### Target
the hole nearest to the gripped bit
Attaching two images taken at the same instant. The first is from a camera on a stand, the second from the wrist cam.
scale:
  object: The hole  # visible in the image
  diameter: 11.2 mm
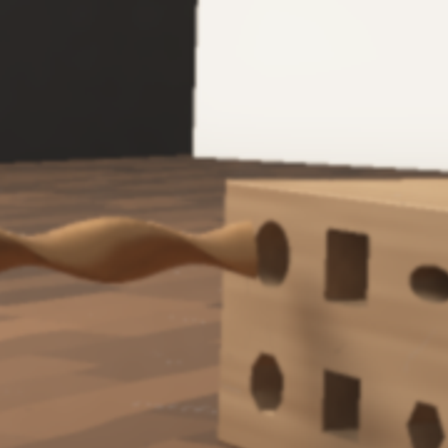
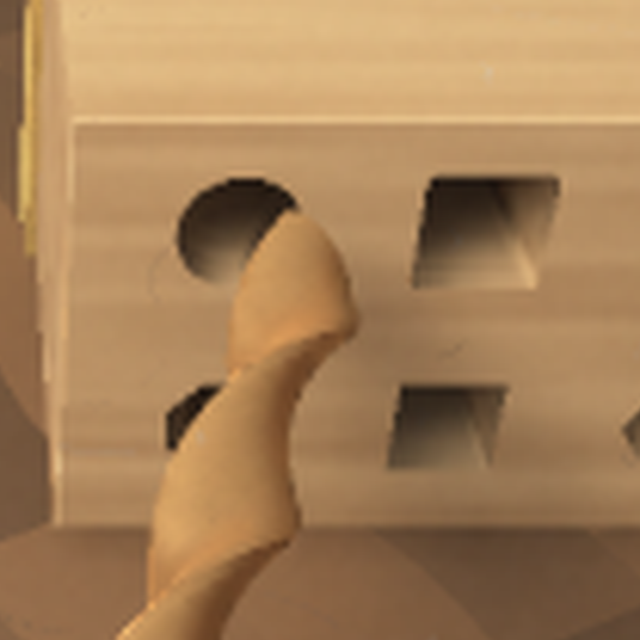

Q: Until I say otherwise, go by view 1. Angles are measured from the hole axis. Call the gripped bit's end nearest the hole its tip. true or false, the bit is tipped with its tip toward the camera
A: true

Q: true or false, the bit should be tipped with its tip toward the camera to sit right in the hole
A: false

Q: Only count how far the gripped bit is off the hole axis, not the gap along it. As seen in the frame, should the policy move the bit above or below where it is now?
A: Below

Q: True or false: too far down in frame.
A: False

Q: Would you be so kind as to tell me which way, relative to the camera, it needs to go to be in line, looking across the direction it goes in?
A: Away from the camera

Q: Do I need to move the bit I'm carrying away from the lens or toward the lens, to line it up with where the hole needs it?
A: I need to move it away from the lens.

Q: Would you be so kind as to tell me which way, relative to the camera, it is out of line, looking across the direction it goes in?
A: Toward the camera
